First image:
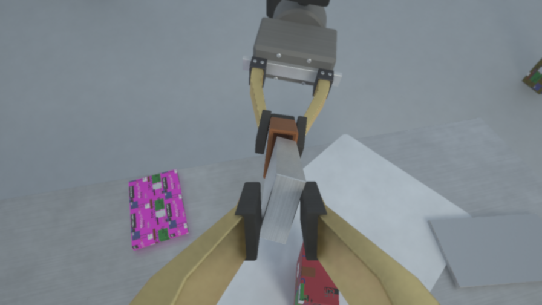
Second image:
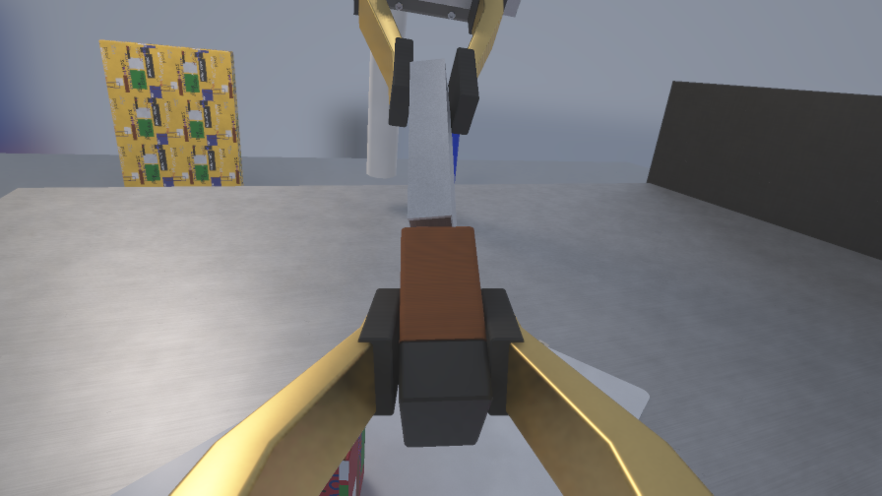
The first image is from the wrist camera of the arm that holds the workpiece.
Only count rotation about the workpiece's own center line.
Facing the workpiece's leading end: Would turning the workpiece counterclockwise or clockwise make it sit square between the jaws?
clockwise
